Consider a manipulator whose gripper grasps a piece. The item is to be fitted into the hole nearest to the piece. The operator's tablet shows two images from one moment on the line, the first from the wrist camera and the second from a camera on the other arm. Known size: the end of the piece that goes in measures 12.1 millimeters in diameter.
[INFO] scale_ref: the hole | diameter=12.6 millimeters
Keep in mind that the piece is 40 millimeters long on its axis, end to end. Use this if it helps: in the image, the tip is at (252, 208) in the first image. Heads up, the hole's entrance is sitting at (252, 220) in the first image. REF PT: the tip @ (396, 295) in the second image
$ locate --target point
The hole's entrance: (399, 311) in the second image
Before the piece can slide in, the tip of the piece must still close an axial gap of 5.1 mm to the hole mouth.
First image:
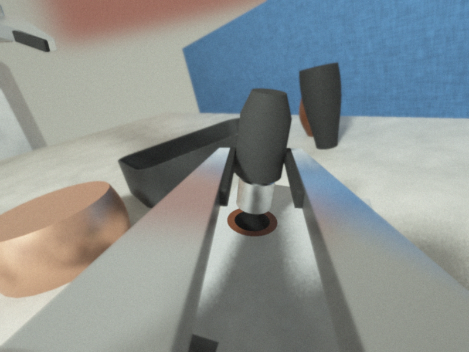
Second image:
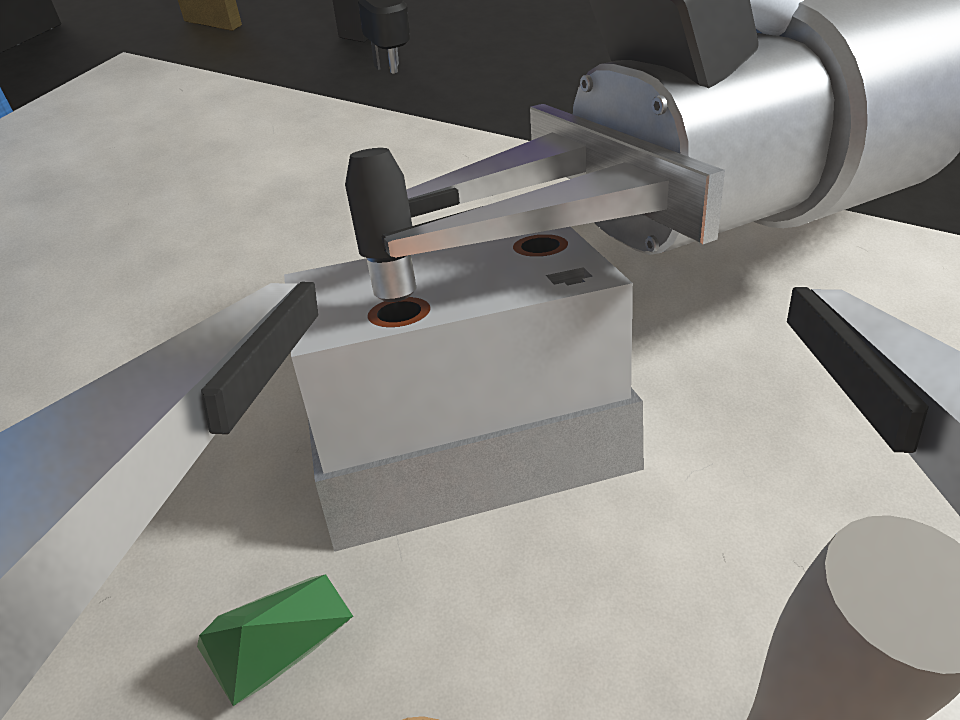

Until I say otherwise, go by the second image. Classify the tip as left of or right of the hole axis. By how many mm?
0.0 mm
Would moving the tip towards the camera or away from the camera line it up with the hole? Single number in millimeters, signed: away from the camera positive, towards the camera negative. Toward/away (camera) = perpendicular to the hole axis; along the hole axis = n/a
0.0
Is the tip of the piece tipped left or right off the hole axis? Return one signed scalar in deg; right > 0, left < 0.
0
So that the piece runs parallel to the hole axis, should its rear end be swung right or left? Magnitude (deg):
0°
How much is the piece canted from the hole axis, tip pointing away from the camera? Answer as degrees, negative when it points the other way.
-4
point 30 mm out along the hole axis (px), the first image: (257, 139)
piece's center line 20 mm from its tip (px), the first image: (260, 155)
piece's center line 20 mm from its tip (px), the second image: (383, 226)
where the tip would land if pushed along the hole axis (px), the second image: (399, 311)
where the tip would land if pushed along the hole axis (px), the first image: (252, 220)
